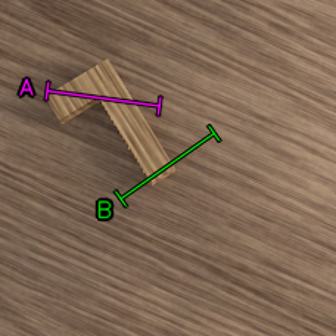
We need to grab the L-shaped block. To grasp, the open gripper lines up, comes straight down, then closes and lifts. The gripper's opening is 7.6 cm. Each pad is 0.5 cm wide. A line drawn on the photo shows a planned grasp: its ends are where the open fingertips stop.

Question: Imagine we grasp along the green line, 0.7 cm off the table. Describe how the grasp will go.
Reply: It's held firmly, and lifts cleanly.
